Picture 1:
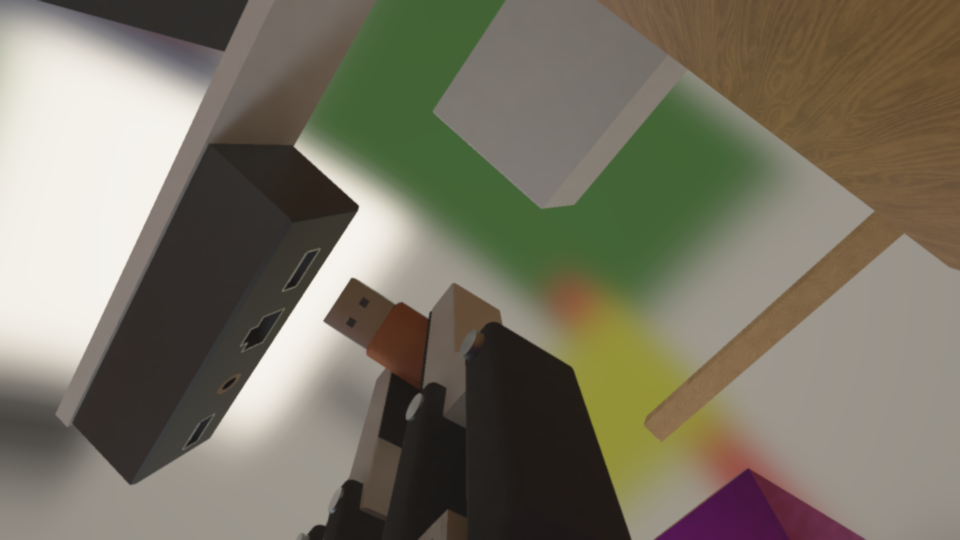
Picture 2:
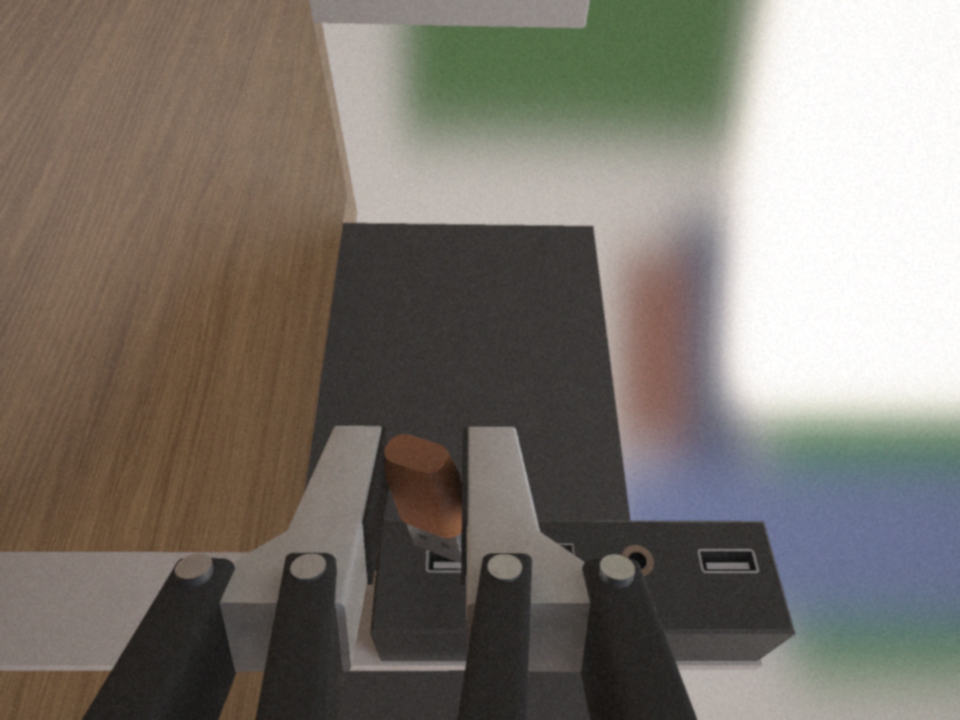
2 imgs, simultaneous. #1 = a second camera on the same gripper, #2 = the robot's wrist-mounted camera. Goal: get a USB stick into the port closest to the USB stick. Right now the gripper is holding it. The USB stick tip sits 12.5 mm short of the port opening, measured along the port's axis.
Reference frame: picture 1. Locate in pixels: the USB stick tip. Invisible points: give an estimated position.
[339, 299]
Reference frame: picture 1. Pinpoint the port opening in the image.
[301, 269]
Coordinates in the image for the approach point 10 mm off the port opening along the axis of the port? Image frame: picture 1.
[330, 297]
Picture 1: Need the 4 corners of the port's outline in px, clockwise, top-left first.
[306, 252], [319, 249], [295, 286], [282, 290]
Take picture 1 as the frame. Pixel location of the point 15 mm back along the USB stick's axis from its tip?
[393, 334]
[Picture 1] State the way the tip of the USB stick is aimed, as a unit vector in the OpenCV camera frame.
[-0.85, -0.53, 0.06]
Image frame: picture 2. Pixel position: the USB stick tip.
[443, 545]
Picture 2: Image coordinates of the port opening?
[455, 560]
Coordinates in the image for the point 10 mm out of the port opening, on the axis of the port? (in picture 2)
[454, 543]
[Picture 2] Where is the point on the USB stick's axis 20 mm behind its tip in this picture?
[427, 493]
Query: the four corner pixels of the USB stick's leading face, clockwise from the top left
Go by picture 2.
[423, 527], [473, 546], [463, 564], [413, 545]
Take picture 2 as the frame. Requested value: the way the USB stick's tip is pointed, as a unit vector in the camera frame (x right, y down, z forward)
[0.11, 0.70, 0.71]
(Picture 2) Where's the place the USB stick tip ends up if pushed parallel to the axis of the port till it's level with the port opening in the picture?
[444, 567]
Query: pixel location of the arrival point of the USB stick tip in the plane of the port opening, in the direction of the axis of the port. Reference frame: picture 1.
[301, 263]
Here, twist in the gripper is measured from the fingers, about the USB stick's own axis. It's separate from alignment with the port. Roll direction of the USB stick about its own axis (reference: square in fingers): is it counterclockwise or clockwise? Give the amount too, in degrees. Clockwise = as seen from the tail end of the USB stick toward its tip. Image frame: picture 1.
25° clockwise
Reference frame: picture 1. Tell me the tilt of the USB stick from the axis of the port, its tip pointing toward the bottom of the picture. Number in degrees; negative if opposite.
+10
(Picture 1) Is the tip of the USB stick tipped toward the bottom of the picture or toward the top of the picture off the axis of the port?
Down
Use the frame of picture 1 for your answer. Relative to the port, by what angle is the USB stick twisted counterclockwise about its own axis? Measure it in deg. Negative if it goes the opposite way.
-25
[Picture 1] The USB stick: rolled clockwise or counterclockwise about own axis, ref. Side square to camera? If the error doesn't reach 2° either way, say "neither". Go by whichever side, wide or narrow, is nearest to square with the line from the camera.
Counterclockwise
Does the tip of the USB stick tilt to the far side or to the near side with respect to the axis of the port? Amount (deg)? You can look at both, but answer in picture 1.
2° to the near side
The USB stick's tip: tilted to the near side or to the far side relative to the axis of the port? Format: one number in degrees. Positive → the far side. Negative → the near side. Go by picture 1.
-2
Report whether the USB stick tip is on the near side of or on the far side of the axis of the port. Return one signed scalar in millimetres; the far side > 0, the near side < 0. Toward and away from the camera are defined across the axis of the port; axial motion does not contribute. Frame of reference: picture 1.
-2.7
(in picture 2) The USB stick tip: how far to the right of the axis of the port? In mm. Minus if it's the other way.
-2.5
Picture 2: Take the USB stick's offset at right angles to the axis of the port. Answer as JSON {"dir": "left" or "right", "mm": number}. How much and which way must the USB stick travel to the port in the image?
{"dir": "right", "mm": 2.5}
